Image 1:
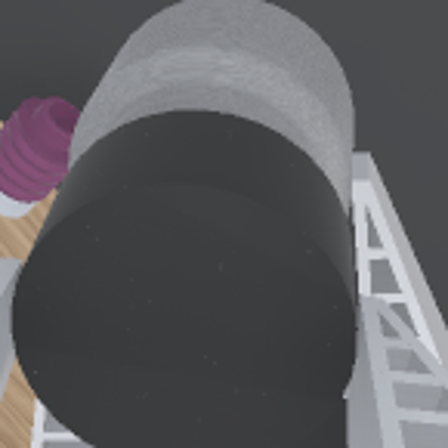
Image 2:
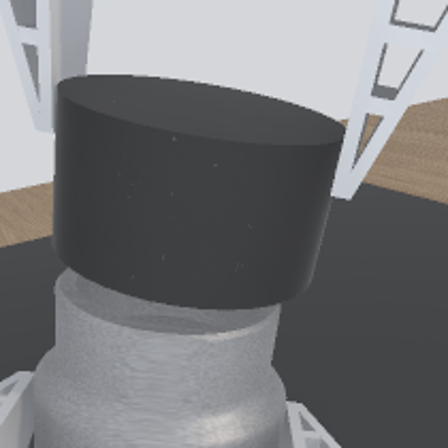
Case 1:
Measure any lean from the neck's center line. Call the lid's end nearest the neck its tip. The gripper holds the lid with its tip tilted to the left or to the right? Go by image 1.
The tip is tilted to the left.

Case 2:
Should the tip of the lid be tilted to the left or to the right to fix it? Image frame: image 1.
The tip should be tilted to the right.

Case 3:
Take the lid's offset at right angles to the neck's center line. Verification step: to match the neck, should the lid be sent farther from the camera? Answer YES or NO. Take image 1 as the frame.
YES

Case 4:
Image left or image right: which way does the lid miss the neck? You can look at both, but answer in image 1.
Image right

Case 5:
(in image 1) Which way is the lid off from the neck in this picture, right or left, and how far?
Right, 1.8 mm

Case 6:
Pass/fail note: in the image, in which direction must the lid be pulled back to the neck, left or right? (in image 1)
Left
